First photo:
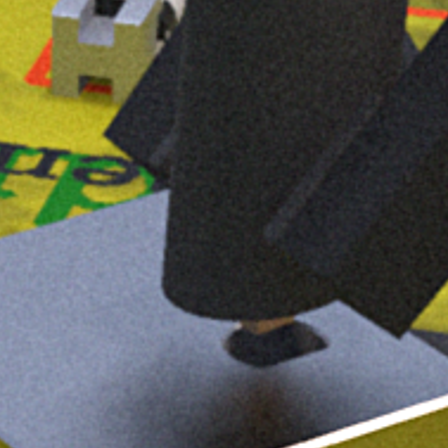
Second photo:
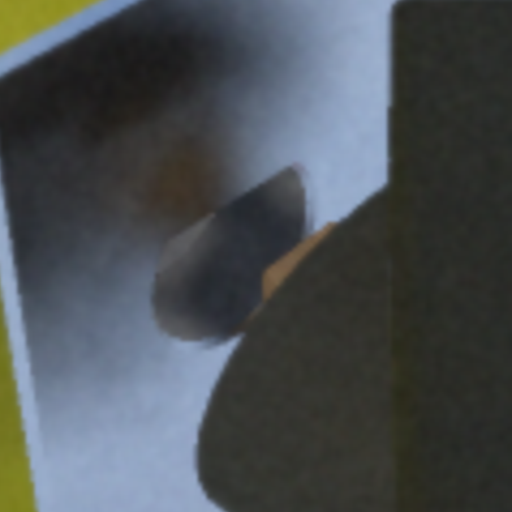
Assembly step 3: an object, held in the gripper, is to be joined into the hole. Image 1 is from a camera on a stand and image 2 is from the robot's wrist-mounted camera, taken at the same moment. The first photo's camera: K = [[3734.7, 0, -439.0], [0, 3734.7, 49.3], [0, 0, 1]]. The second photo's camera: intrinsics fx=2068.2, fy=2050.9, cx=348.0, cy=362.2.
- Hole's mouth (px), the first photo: (276, 343)
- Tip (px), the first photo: (265, 320)
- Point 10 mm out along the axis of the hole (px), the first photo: (279, 257)
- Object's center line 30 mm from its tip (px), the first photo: (291, 66)
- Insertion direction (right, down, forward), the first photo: [0.05, 0.91, 0.41]
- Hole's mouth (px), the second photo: (236, 255)
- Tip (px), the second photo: (302, 269)
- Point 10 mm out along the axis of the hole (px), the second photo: (379, 354)
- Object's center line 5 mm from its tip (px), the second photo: (374, 311)
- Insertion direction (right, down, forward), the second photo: [-0.71, -0.50, 0.50]
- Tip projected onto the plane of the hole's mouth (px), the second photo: (258, 239)
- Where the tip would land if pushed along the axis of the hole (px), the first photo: (264, 347)
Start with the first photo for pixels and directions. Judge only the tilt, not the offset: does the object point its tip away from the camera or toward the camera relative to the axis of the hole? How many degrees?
Away, 4 degrees
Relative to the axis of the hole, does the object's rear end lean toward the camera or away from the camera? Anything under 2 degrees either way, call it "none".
Toward
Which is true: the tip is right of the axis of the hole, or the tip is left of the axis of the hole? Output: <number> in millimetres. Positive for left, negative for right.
+1
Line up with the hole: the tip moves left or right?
Right
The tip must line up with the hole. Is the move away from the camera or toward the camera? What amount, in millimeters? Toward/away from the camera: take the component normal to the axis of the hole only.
Away, 1 mm
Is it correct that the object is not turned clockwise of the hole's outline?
Yes
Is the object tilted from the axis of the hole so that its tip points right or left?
Left
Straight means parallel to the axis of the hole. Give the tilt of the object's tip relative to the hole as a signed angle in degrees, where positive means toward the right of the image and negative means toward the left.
-3°
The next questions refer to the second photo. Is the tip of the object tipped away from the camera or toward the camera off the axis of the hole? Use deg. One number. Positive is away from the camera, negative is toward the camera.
+4
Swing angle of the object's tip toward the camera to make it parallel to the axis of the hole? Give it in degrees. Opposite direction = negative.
+4
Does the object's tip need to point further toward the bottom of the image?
No
